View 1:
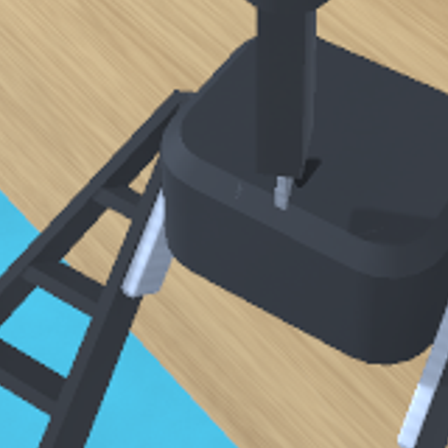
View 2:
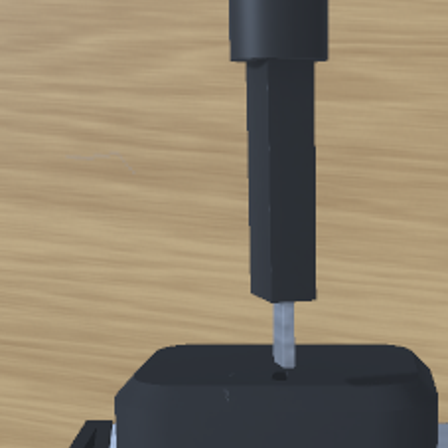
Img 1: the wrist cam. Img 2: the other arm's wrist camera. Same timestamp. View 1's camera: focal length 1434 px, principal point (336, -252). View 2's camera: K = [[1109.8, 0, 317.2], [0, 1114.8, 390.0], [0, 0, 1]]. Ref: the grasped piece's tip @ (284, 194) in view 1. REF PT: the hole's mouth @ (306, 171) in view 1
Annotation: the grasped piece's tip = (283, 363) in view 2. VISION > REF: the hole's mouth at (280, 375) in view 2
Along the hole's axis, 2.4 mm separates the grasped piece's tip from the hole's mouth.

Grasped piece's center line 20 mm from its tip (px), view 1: (286, 48)
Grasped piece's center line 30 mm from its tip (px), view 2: (279, 43)
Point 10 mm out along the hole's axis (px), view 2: (278, 279)
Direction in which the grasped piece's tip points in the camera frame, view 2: [0.01, 0.97, 0.23]
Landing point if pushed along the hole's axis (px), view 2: (283, 388)
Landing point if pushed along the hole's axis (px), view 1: (283, 211)
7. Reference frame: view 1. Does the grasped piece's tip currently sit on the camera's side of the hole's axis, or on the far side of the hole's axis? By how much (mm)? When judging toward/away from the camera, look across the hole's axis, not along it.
Camera's side, 5.2 mm
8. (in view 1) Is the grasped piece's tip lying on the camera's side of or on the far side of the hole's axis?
Camera's side
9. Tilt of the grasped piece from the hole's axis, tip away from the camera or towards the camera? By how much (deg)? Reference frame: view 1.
0°
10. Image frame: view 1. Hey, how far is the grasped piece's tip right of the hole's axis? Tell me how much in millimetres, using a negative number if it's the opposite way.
-2.2
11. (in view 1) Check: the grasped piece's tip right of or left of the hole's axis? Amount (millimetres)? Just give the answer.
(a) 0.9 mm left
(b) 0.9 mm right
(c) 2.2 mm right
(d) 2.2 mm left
d
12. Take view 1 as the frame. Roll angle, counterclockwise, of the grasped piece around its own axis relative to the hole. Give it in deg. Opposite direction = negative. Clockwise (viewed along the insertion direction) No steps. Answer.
22
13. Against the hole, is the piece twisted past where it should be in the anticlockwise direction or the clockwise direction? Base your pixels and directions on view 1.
anticlockwise
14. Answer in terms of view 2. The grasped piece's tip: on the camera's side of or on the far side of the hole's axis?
Camera's side
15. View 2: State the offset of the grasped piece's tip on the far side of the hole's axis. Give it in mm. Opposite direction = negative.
-5.6
